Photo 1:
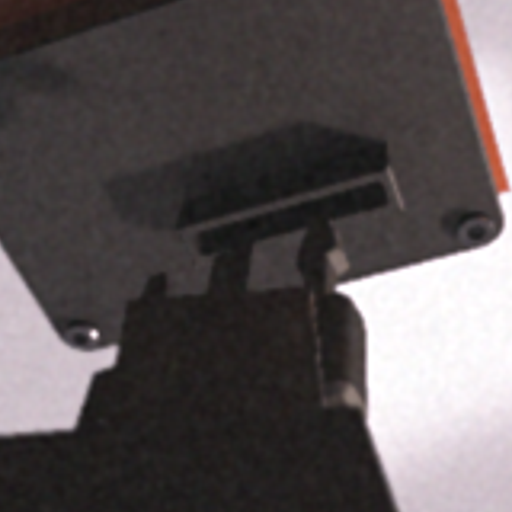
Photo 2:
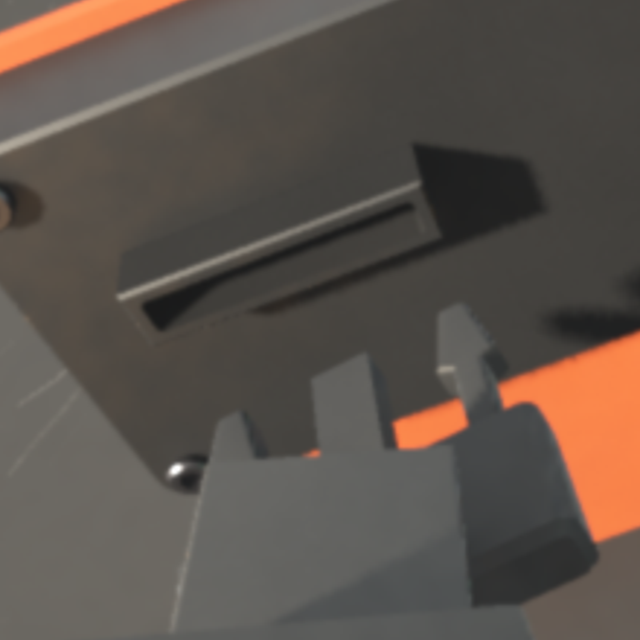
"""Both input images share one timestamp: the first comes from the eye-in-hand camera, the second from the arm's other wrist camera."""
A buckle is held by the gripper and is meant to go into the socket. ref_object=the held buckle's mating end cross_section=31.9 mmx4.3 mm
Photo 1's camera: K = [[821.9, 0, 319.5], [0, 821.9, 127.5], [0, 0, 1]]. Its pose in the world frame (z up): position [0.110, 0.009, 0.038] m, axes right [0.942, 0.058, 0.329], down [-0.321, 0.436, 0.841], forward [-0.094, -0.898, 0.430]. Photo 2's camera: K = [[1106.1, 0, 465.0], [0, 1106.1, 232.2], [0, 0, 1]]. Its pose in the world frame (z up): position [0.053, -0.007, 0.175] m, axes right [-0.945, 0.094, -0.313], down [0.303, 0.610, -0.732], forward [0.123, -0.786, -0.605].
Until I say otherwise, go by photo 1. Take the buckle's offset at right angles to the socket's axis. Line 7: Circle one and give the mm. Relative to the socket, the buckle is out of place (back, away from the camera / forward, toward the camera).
Forward, toward the camera, 3 mm
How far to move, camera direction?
3 mm away from the camera.
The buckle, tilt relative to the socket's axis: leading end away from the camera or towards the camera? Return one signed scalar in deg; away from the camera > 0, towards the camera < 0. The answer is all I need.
-3
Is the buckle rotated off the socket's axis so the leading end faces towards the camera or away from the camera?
towards
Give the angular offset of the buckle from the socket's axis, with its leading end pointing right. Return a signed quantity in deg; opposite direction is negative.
0
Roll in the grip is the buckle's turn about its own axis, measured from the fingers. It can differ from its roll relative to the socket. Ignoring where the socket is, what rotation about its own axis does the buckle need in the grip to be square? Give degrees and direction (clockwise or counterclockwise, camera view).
23° clockwise
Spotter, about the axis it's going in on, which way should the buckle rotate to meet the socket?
Clockwise
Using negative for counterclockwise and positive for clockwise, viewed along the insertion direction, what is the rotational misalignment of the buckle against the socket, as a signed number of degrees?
-6°
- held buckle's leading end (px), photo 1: [241, 257]
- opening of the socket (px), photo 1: [288, 219]
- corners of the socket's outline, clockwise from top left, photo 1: [188, 234], [381, 179], [391, 204], [200, 257]
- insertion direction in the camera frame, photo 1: [0.02, -0.46, 0.89]
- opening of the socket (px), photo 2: [283, 268]
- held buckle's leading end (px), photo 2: [348, 375]
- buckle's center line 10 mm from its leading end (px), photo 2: [358, 443]
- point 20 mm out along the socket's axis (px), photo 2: [291, 394]
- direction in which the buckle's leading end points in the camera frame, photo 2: [-0.18, -0.54, 0.82]
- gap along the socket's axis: 15 mm
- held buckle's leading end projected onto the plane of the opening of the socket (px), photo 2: [337, 287]
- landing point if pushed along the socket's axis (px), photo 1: [251, 201]
